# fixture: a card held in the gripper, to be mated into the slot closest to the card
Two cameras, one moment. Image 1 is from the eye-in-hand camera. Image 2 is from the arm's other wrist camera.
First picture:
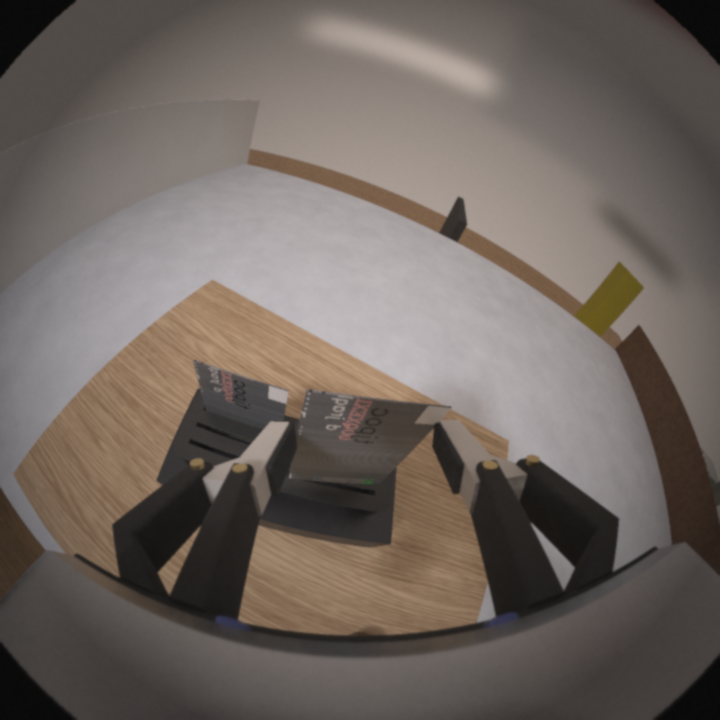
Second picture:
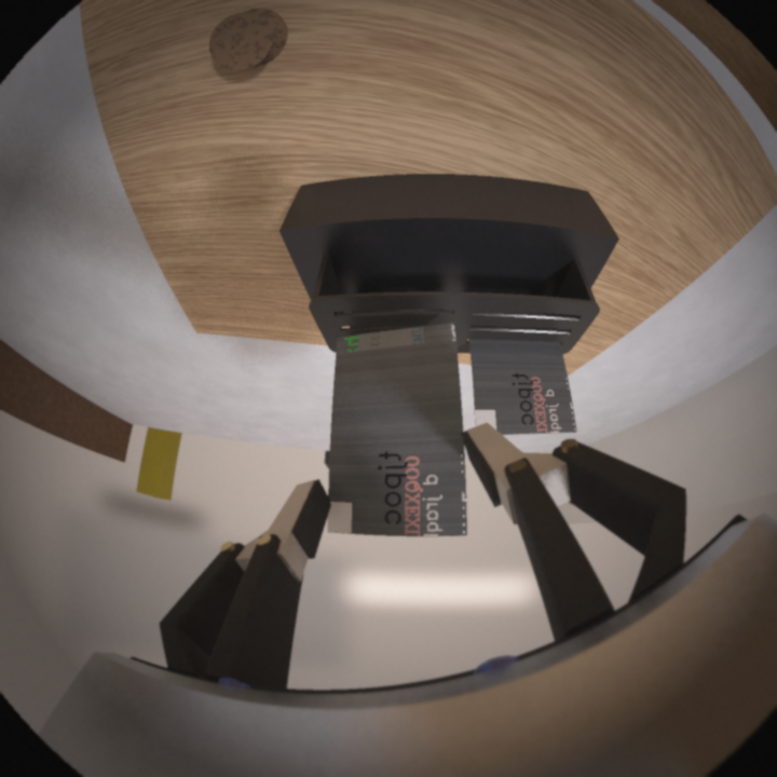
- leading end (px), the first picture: (334, 481)
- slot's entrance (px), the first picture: (332, 484)
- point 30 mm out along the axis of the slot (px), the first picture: (344, 470)
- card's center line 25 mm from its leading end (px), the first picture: (344, 466)
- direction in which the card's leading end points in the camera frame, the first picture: [-0.29, 0.67, 0.69]
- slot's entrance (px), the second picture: (393, 312)
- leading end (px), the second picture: (393, 330)
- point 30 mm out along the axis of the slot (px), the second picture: (390, 369)
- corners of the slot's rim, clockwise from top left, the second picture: (334, 312), (453, 310), (453, 314), (335, 316)
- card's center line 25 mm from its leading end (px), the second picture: (393, 382)
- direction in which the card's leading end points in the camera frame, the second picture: [0.00, -0.94, 0.34]
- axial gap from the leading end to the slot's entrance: 1.13 cm
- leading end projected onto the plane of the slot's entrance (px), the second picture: (394, 310)
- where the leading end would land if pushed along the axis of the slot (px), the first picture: (330, 486)

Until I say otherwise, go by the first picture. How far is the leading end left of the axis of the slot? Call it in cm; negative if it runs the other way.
0.09

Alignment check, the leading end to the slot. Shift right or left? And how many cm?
0.09 cm right

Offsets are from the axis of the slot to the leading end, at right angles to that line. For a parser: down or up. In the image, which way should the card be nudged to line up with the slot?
up

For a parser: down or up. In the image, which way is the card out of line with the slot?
down

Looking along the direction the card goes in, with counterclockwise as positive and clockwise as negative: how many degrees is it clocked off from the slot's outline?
9.1°

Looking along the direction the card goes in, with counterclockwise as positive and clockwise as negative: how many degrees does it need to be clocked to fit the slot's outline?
-9.1°

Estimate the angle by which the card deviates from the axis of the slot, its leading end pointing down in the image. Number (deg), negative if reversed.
3.5

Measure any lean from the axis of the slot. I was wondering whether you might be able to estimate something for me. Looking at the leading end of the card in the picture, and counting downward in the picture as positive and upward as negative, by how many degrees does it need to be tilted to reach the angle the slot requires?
-3.5°

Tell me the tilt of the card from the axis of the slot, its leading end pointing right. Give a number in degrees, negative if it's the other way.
1.5

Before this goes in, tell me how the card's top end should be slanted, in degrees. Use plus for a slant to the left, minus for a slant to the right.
-1.5°

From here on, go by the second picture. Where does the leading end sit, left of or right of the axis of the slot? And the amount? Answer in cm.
0.06 cm right

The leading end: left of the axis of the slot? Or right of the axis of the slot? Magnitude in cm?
0.06 cm right
